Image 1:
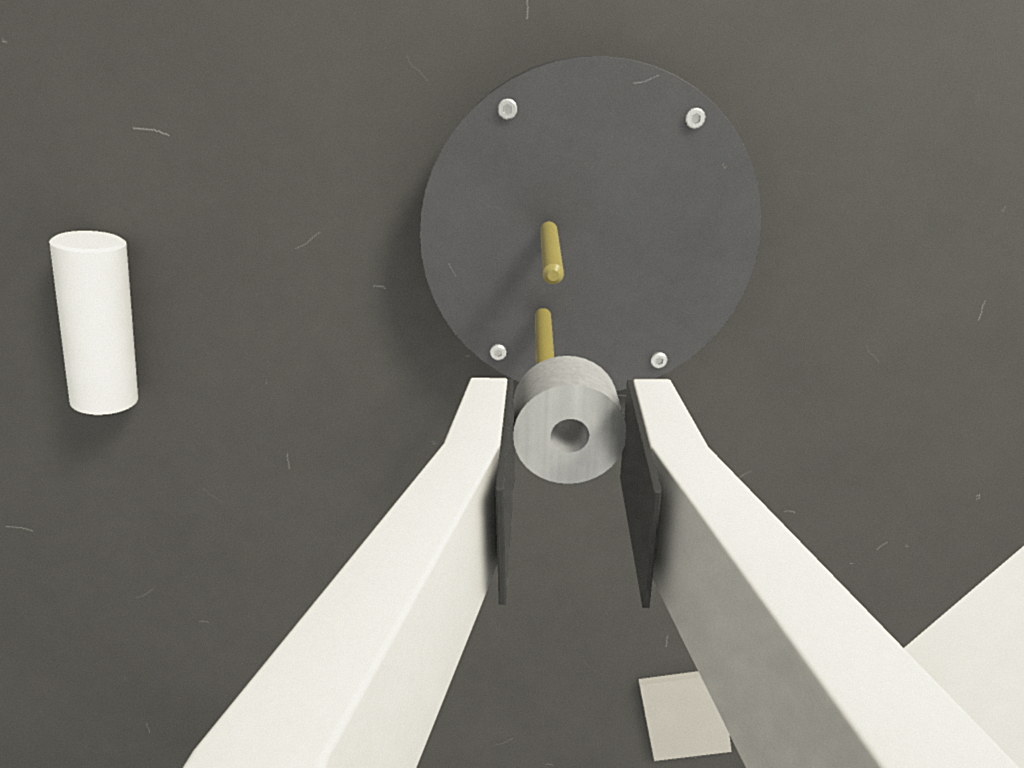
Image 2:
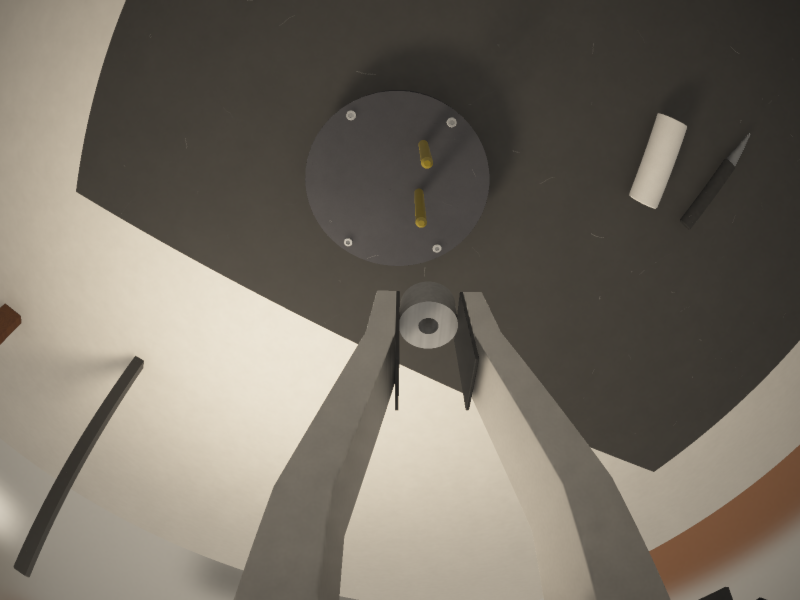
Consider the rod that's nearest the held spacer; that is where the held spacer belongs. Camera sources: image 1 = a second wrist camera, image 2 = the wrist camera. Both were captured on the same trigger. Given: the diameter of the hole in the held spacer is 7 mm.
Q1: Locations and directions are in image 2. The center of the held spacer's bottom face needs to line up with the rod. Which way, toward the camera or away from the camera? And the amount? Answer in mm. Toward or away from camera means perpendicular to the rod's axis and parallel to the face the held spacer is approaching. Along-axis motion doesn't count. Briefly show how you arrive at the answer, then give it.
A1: Image 2: leading end at [427, 304], rod at [421, 223]
Image 1: leading end at [565, 402], rod at [553, 275]
Let g be the gap along the axis, d the offset away from image 2's camera, and s the offset to the right in image 2
s ≈ 0.3 mm
In image 2 it looks 29.9 mm out along the axis: 0.37 g + 0.93 d = 29.9
In image 1 it looks 24.8 mm out along the axis: 0.3 g - 0.96 d = 24.8
Solving: g = 81.6 mm, d = -0.3 mm
So: 0.3 mm away
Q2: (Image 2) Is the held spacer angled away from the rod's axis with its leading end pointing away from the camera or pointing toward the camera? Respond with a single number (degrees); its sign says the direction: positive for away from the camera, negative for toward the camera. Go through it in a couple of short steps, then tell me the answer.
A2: Leading end at [427, 304]
10 mm back along its center line: [428, 320]
If it were straight, that would be at [428, 320]
The difference has a component of 0.2 px away from the camera
At about 2.31 px/mm, that's 0.2 / 2.31 = 0.1 mm
Its back end leans asin(0.1 / 10) = 1° that way, so its leading end points toward the camera
So: -1
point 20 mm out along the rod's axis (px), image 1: [555, 297]
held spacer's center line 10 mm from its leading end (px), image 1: [568, 427]
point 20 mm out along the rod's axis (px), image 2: [422, 237]
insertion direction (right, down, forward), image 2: [0.02, -0.55, 0.84]
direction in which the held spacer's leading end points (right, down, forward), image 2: [0.04, -0.56, 0.83]
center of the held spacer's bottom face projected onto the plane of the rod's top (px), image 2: [421, 222]
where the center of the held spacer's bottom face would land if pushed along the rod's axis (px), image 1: [552, 277]
